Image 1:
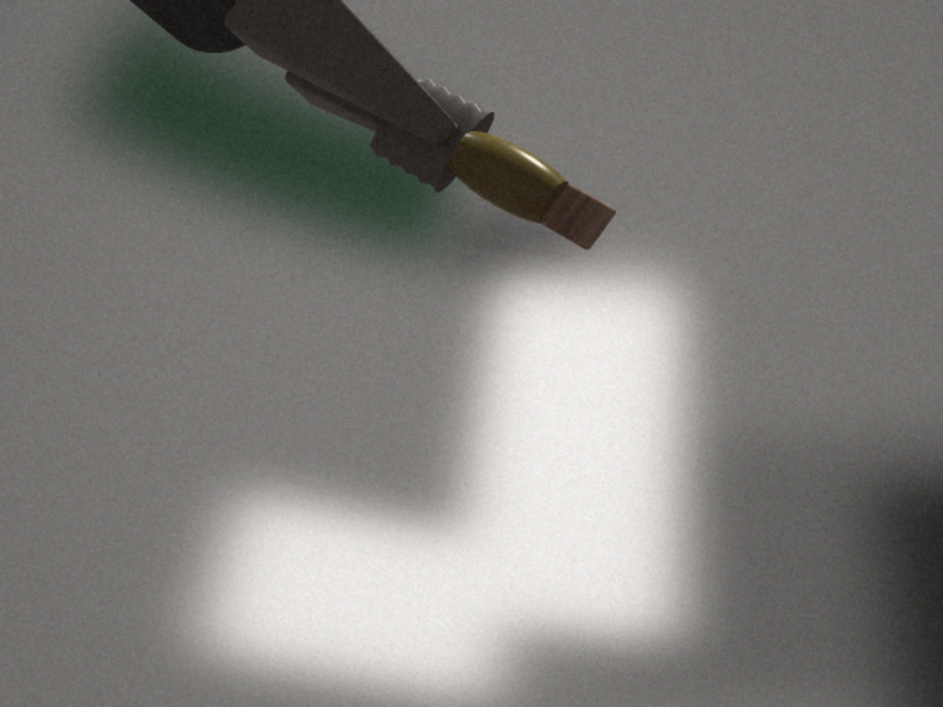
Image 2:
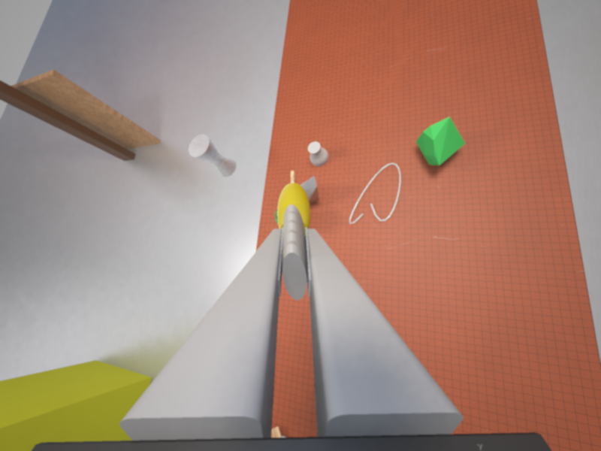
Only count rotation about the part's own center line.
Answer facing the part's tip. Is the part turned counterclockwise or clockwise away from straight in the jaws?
clockwise
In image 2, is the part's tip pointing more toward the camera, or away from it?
away
